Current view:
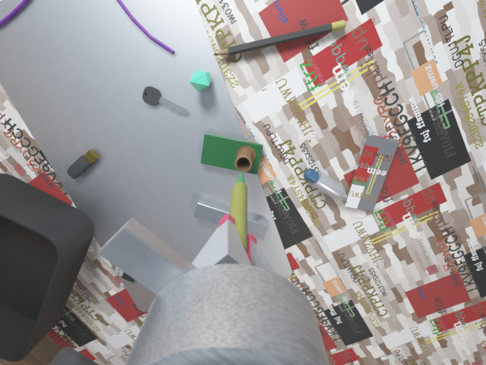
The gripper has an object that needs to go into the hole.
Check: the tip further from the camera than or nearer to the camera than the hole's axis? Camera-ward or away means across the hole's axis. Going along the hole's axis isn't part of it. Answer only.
Further
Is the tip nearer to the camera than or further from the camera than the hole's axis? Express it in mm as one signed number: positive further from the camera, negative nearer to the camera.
8.9
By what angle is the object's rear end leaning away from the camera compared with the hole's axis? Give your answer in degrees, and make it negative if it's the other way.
2
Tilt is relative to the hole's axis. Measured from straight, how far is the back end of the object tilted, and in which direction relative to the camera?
2°, away from the camera
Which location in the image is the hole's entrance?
(243, 164)
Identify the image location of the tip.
(241, 173)
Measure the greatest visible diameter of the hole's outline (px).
14 px
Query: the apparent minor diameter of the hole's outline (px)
13 px
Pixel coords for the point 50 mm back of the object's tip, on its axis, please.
(239, 195)
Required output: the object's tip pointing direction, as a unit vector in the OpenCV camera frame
[0.00, -0.37, 0.93]
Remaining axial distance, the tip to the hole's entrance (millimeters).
Unclear from this far: about 0 to 4 mm. A closer look would help.
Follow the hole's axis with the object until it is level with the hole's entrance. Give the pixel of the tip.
(241, 172)
